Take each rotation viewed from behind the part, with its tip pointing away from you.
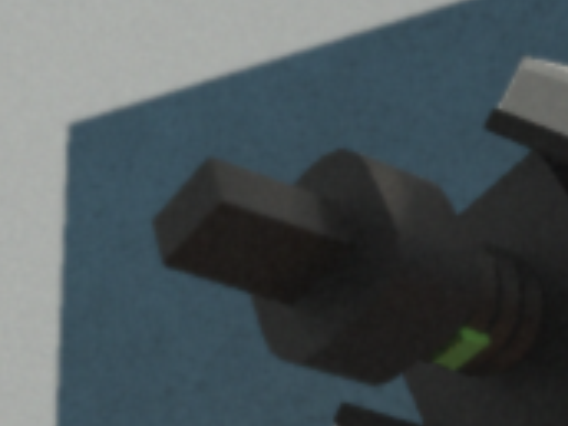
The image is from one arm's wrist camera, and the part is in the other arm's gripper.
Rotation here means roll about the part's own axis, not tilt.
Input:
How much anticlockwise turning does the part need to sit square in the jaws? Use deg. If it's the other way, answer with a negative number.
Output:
-27
